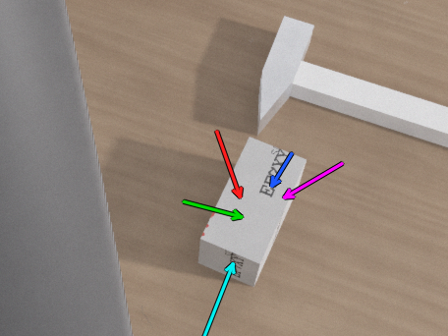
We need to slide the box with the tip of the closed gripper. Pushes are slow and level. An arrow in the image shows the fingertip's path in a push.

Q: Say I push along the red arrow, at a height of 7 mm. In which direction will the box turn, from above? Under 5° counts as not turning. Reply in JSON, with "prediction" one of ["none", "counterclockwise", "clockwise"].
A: {"prediction": "clockwise"}
